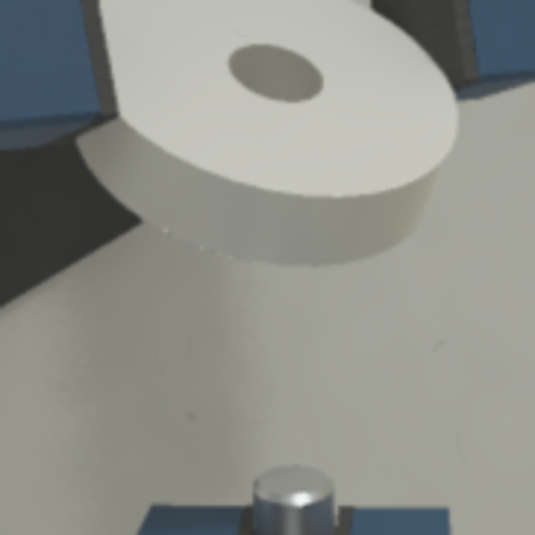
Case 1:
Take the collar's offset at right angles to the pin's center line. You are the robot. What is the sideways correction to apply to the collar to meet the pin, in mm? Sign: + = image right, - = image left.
+3 mm
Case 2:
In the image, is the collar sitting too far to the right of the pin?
No
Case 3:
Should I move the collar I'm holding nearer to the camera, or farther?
I should move it nearer.
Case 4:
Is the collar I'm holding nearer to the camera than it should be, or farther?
It's farther than it should be.
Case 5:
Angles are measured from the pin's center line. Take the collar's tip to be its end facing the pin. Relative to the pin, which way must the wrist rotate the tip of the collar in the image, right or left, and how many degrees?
Right, 13 degrees
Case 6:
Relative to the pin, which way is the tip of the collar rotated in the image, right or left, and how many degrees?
Left, 13 degrees
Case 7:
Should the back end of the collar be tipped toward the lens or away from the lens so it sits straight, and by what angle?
Away from the lens, 24°
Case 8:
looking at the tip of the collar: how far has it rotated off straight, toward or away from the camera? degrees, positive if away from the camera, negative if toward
+24°
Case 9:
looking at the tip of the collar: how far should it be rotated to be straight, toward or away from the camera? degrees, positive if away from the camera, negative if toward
-24°
